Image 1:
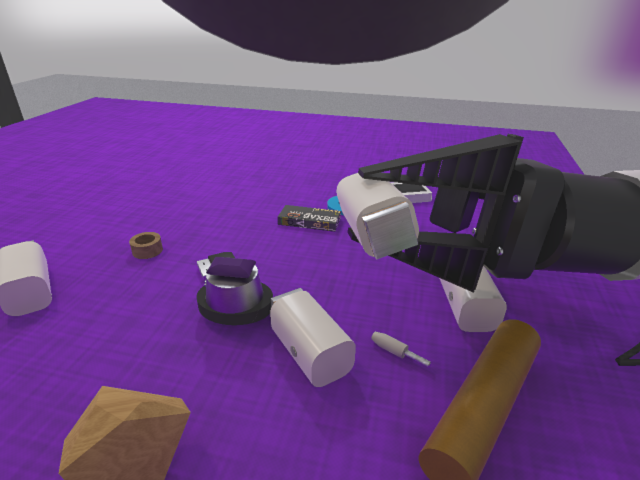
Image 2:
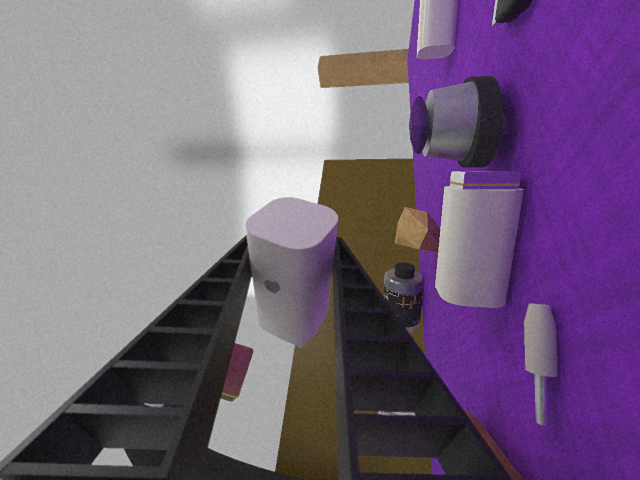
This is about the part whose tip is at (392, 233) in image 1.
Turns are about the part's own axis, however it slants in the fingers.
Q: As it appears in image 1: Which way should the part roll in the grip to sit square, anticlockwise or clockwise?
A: Clockwise
